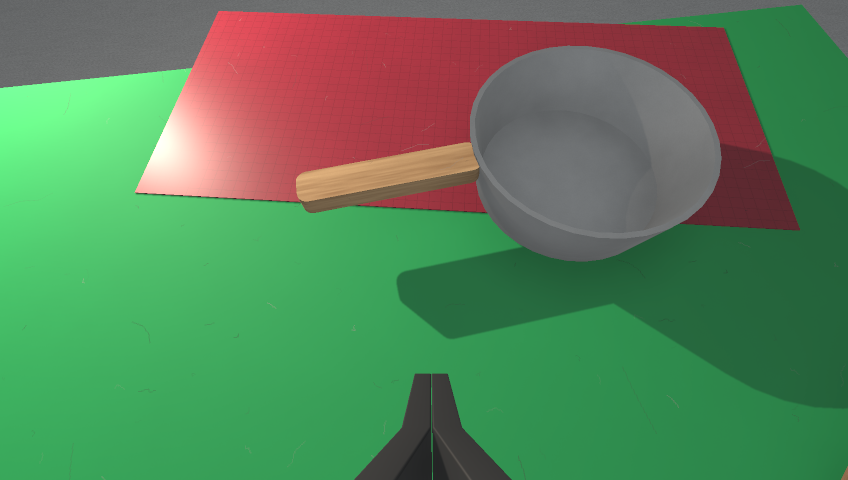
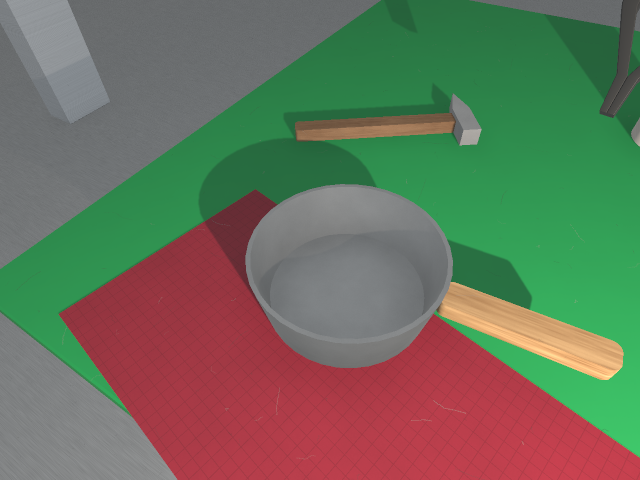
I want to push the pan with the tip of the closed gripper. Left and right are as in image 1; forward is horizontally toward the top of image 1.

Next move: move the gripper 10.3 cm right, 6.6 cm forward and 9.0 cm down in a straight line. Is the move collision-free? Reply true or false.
true
